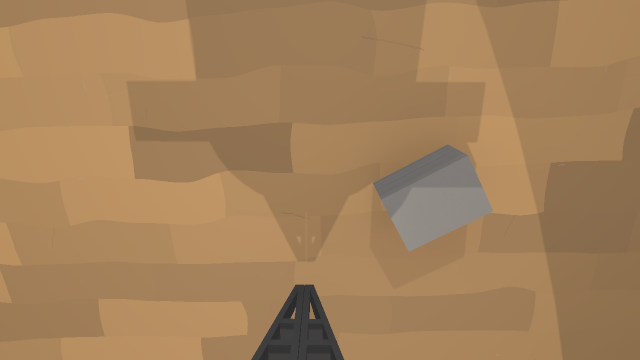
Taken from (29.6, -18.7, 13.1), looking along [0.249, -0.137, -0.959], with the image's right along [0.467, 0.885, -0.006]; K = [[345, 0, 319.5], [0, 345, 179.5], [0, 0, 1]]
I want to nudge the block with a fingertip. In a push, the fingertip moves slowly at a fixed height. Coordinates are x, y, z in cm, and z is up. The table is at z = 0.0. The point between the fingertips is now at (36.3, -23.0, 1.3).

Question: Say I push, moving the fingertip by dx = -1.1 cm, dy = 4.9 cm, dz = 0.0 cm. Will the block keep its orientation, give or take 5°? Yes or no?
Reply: Yes

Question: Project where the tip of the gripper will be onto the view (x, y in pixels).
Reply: (408, 212)

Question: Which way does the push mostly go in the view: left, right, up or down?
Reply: right

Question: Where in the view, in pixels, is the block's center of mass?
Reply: (428, 196)

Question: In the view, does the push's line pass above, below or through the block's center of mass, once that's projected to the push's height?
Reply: Through it
